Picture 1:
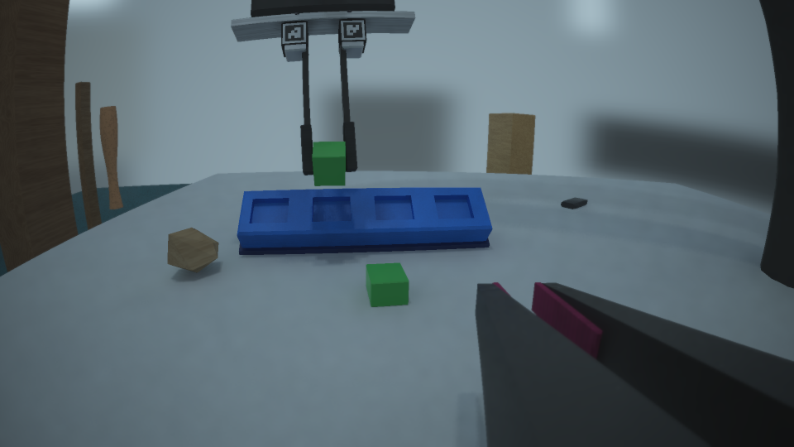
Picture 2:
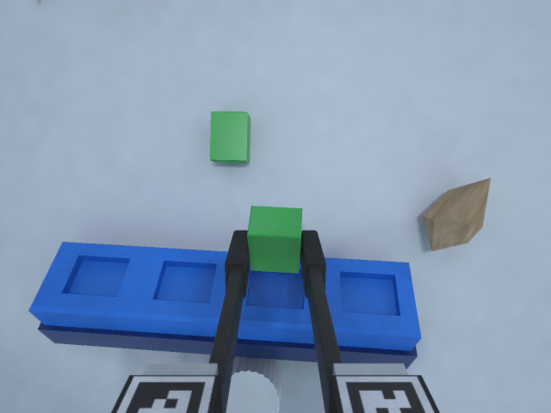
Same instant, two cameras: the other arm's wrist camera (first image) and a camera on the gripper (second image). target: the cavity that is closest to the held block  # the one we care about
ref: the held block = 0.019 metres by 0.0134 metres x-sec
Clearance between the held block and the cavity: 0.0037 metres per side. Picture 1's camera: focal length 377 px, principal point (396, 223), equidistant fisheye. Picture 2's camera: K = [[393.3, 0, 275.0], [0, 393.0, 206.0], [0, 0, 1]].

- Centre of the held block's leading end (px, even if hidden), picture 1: (330, 178)
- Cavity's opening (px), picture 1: (331, 208)
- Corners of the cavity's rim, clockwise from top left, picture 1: (312, 197), (350, 196), (351, 220), (311, 221)
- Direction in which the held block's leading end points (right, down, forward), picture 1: [-0.11, 0.56, 0.82]
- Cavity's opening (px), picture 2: (276, 286)
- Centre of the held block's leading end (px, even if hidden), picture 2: (275, 258)
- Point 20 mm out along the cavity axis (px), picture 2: (276, 265)
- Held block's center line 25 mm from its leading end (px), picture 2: (275, 221)
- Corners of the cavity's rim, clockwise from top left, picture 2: (250, 265), (305, 269), (303, 309), (245, 305)
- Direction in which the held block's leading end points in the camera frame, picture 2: [0.01, 0.63, 0.78]
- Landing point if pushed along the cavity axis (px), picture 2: (276, 291)
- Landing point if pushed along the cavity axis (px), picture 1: (331, 206)
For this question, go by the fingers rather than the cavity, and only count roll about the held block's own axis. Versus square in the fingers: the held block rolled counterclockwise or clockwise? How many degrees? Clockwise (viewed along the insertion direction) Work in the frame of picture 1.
Clockwise, 4°
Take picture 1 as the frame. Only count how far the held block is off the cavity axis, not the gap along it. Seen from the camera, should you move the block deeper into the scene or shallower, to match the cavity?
Shallower
